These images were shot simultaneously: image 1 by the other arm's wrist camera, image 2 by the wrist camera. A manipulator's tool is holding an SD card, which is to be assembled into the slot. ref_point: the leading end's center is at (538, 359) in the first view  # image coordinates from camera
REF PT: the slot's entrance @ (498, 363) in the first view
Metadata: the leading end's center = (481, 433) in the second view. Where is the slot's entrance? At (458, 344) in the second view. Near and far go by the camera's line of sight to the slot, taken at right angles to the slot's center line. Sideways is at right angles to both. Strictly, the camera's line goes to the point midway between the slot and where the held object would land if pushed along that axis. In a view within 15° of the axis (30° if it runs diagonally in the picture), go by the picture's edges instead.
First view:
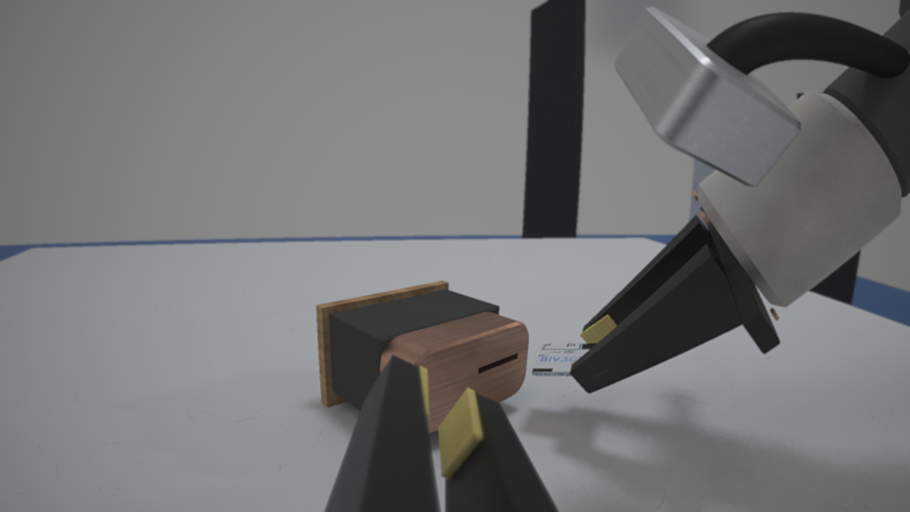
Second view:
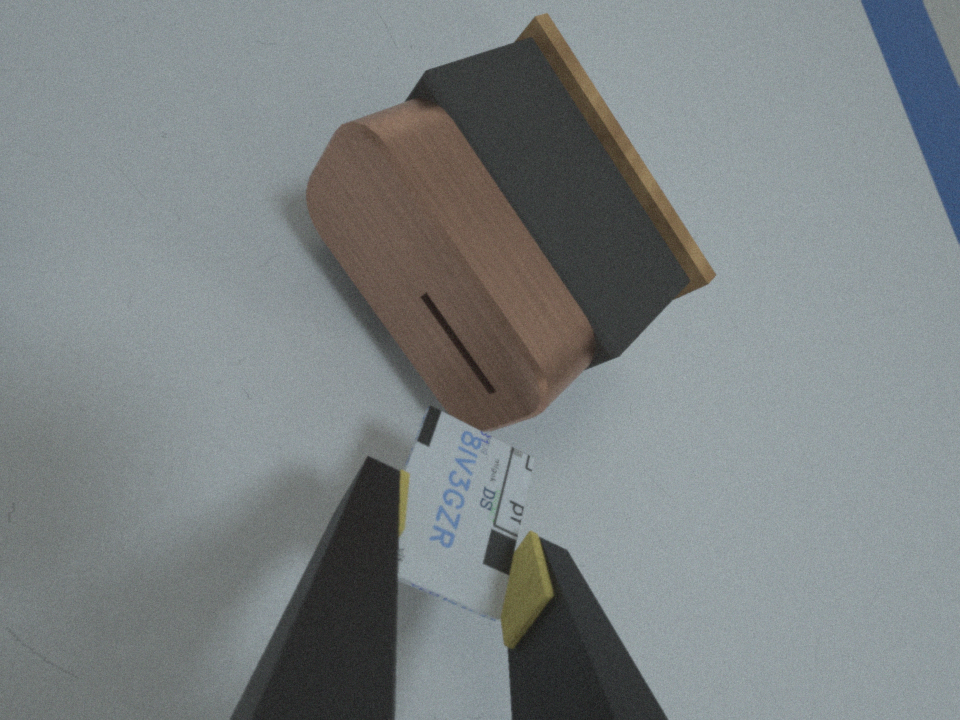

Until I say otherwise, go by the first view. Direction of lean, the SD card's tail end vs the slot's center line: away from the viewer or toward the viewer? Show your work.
If it were straight, the SD card would be seen about 58° from end-on
It's seen about 76° from end-on
Its tail end leans 76 - 58 = 18° away from the viewer, so its leading end points toward the viewer
Answer: away
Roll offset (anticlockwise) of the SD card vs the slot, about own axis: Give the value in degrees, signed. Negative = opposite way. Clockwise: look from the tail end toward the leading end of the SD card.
11
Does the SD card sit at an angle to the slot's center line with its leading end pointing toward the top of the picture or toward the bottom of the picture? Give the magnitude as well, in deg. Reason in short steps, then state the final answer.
Leading end at (538, 359)
10 mm back along its center line: (561, 359)
If it were straight, that would be at (557, 365)
The difference has a component of 7.9 px toward the top of the picture
At about 2.37 px/mm, that's 7.9 / 2.37 = 3.3 mm
Its tail end leans asin(3.3 / 10) = 19° that way, so its leading end points toward the bottom of the picture
Answer: 19° down
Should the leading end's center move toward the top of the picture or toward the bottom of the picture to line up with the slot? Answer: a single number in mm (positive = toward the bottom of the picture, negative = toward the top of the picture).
7.6
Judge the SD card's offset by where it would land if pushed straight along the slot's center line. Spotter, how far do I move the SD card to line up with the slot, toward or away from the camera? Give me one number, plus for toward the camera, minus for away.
+15.0 mm
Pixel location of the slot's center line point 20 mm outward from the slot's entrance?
(536, 378)
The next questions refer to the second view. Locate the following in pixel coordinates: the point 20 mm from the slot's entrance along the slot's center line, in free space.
(387, 398)
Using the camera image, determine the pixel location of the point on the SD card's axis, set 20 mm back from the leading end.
(454, 526)
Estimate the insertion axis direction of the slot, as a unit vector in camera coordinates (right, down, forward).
[0.62, -0.51, 0.59]
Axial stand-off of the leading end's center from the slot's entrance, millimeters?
7.8 mm
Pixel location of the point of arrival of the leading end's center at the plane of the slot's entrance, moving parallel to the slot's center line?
(504, 411)
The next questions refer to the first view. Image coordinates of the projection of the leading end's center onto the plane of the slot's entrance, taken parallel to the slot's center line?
(524, 353)
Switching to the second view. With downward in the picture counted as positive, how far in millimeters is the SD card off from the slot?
+16.6 mm
